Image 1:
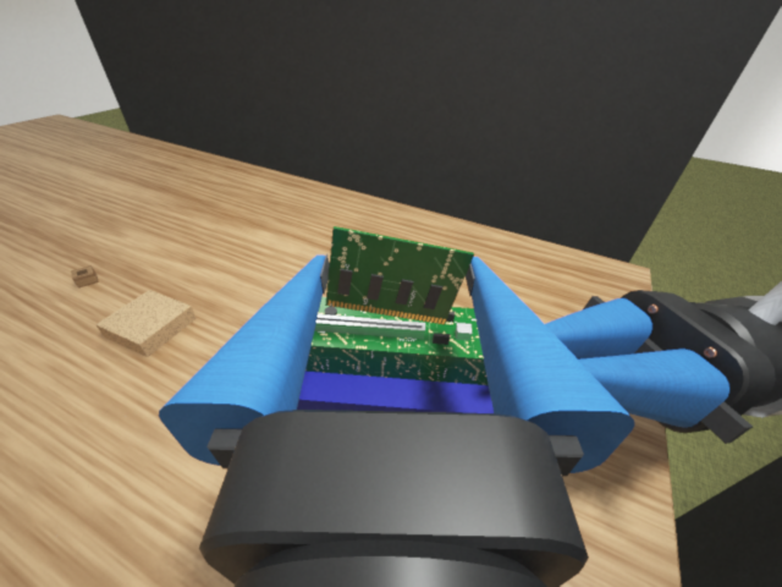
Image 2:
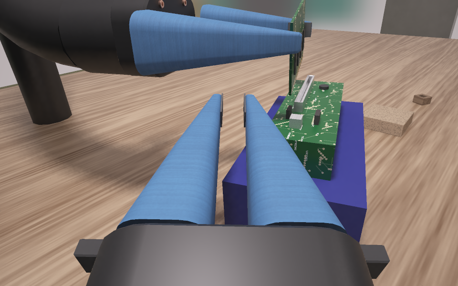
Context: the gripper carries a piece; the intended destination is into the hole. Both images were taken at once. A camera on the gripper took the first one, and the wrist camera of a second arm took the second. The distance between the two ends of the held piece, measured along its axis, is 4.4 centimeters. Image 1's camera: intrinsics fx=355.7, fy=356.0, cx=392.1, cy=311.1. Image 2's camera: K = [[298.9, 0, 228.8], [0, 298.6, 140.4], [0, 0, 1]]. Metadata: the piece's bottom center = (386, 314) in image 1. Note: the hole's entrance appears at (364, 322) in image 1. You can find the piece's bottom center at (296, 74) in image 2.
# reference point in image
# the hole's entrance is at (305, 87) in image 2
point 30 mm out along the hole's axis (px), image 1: (364, 277)
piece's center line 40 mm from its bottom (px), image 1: (403, 248)
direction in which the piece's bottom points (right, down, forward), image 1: [-0.20, 0.71, 0.67]
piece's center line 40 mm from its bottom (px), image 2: (298, 14)
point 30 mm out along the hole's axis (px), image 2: (309, 45)
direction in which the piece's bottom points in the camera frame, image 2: [0.10, 0.80, 0.59]
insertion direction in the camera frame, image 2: [0.04, 0.88, 0.47]
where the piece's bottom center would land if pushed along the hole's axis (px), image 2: (295, 91)
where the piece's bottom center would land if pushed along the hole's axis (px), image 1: (385, 331)
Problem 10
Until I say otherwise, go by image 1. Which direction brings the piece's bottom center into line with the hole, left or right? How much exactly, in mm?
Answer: left, 11 mm
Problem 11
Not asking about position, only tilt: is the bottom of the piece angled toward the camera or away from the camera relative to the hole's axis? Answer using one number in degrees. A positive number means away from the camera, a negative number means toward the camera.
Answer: 1
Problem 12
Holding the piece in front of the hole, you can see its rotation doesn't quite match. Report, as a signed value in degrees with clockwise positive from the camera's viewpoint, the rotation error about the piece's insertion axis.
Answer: -2 degrees
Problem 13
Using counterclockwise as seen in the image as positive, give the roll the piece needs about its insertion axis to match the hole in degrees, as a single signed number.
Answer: -2
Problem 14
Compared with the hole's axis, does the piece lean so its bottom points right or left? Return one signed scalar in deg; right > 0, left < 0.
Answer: -9
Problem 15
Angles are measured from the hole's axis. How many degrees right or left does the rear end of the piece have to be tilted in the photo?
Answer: 9° left.
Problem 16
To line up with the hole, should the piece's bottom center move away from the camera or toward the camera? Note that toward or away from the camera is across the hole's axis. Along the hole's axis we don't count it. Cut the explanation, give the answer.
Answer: away
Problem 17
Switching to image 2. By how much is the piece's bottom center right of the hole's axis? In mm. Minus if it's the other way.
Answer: -7
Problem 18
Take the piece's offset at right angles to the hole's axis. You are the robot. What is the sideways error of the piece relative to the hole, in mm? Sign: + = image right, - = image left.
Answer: -7 mm
